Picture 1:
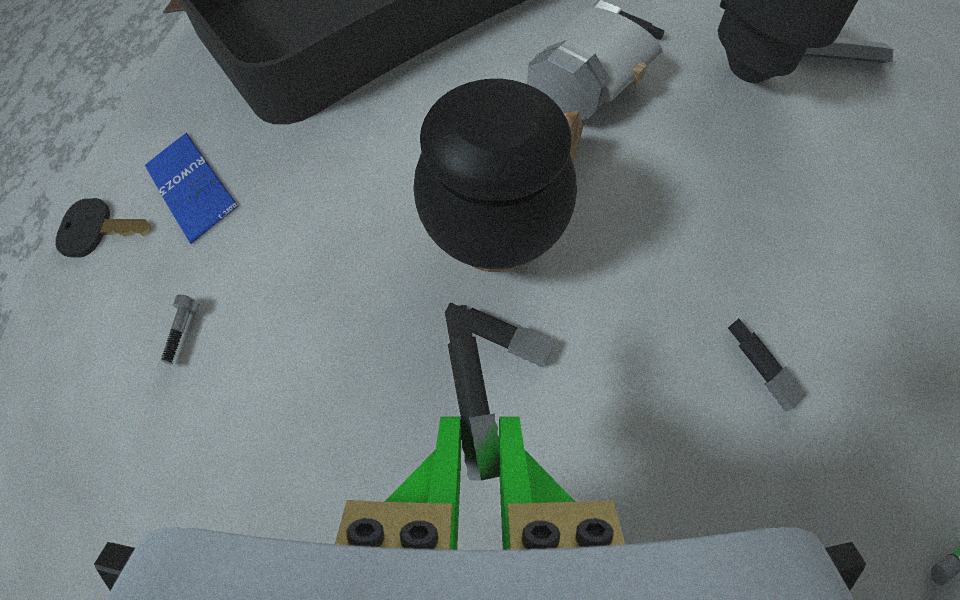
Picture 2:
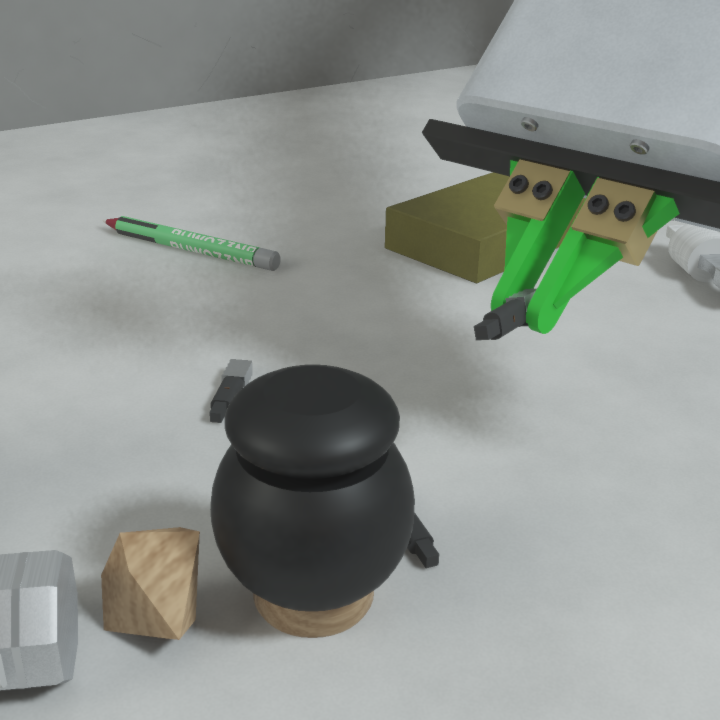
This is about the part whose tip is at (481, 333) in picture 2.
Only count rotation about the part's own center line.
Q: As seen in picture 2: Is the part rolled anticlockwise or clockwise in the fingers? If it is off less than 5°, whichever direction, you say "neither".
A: anticlockwise

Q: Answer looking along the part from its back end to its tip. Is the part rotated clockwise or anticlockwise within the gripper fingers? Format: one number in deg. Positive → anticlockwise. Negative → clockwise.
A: -19

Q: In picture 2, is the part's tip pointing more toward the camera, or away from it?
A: toward

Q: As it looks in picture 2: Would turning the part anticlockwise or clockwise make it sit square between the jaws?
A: clockwise

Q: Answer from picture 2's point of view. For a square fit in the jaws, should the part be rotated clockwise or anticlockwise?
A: clockwise
